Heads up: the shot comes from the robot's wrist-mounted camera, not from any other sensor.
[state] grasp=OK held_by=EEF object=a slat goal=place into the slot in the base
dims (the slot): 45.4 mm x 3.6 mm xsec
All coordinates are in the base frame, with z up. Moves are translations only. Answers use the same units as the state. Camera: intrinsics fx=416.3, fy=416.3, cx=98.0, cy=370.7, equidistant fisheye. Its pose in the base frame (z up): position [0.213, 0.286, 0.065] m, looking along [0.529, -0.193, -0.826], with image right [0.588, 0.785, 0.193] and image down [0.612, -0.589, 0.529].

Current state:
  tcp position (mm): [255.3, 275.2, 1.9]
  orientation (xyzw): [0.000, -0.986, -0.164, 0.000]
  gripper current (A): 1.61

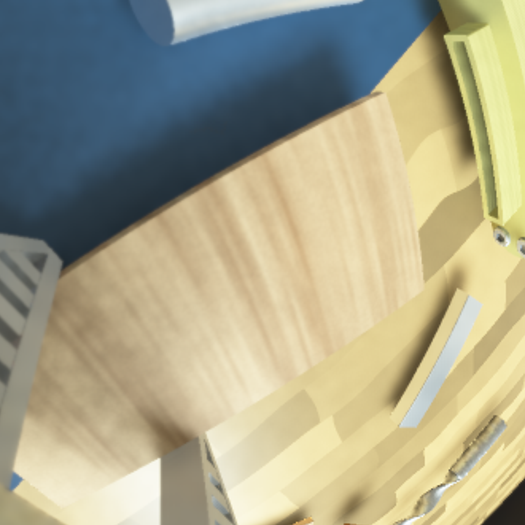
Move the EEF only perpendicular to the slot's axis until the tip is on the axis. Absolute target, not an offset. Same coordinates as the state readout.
[255.4, 275.2, 1.7]
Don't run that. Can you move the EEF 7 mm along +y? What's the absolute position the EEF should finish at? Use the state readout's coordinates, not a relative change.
[255.3, 282.2, 1.9]
